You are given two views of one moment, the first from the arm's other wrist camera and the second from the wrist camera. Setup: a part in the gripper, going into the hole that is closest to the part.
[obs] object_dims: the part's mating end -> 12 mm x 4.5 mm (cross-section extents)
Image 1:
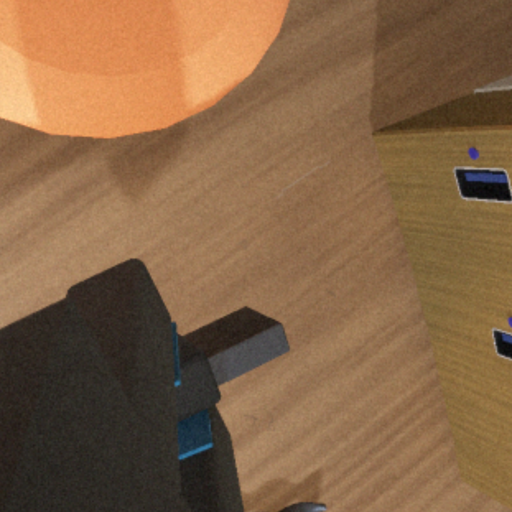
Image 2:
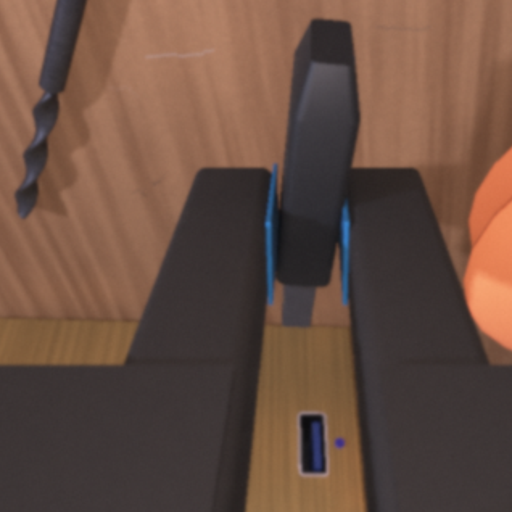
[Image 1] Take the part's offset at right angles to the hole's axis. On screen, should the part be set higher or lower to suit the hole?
higher
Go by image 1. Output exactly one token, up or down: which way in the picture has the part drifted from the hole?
down
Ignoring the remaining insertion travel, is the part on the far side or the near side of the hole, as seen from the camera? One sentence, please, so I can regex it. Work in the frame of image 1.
It is on the far side.
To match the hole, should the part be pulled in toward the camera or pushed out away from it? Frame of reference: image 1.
Pulled in
